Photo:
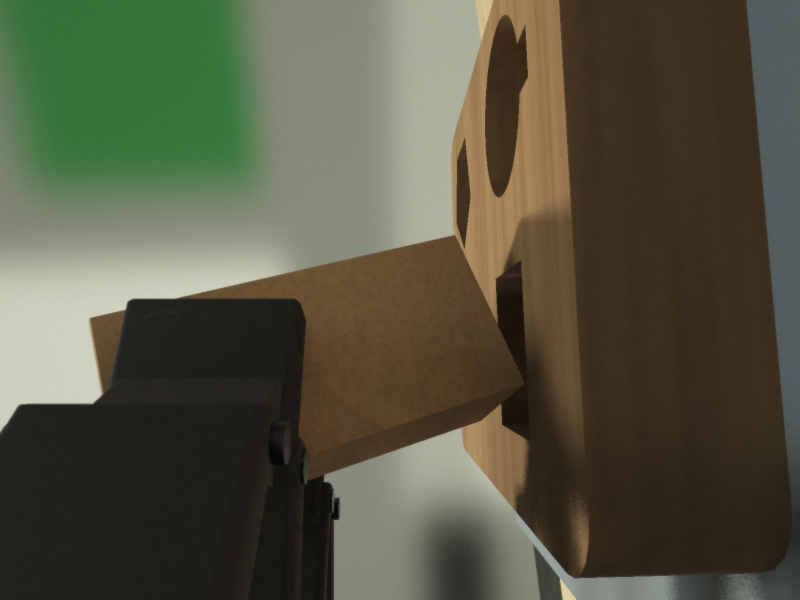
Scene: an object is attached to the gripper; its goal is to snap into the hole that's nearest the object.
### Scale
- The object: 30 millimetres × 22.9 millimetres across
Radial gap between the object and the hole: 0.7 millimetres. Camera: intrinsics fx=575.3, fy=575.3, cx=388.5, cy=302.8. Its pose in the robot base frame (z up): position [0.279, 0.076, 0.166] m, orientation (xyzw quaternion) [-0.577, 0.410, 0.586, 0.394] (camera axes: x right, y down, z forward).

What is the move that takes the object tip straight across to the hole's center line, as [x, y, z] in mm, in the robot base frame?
[-4.1, -0.3, 0.0]

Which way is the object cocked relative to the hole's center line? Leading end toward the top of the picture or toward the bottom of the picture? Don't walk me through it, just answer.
up

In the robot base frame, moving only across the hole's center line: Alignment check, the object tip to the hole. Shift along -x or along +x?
-x

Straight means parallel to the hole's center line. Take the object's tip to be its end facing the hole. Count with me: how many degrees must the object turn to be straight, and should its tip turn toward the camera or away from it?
17 degrees, toward the camera.

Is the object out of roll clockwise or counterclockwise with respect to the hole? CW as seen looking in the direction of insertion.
counterclockwise

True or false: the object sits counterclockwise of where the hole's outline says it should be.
True.

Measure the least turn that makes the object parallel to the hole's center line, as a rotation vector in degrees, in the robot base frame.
[-21, 5, 0]

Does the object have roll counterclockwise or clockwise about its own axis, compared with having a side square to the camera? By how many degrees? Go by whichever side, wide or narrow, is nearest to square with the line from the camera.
counterclockwise, 18 degrees

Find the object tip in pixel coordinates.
(469, 331)

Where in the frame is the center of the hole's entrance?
(510, 350)

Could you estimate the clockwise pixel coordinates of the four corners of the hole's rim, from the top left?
(495, 278), (521, 259), (530, 441), (502, 425)

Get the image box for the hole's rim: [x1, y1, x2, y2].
[495, 259, 530, 441]

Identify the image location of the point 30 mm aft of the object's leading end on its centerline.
(320, 374)

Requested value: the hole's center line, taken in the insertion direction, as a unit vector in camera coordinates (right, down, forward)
[1.00, -0.03, 0.00]

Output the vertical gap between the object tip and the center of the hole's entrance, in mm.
8.0 mm

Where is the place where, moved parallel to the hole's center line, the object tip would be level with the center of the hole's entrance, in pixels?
(511, 330)
